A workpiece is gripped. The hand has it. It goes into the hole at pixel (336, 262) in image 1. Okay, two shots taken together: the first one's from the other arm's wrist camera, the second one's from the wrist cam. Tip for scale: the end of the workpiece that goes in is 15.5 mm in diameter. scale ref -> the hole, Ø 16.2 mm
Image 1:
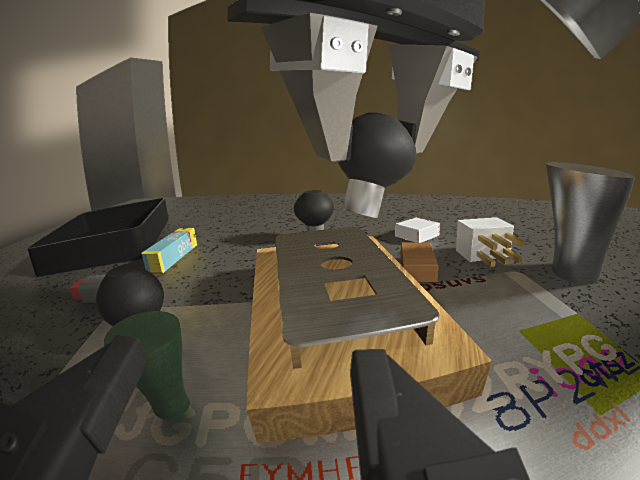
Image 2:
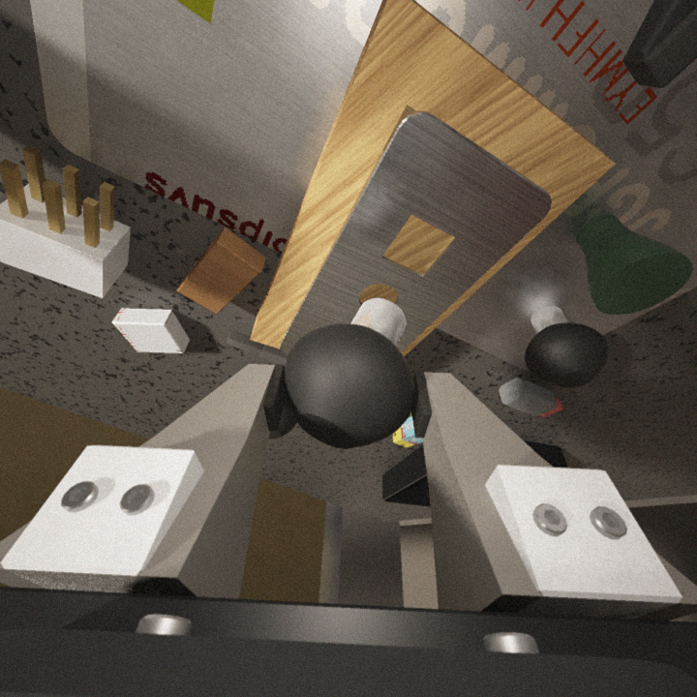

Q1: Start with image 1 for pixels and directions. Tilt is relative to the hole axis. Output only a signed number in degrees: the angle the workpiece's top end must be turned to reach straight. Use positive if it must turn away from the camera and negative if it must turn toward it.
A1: -14
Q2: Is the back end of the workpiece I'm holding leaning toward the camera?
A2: No.
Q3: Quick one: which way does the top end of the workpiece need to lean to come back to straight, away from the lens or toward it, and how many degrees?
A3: Toward the lens, 14°
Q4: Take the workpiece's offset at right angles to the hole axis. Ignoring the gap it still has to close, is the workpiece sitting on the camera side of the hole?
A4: Yes
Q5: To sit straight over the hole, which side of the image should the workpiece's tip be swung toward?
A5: Right
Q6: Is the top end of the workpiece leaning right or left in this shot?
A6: Right.
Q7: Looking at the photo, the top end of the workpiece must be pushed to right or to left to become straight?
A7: left
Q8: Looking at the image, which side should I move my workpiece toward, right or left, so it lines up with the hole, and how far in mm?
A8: Left, 11.5 mm
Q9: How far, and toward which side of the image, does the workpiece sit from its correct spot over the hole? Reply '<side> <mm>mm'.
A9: right 11.5mm
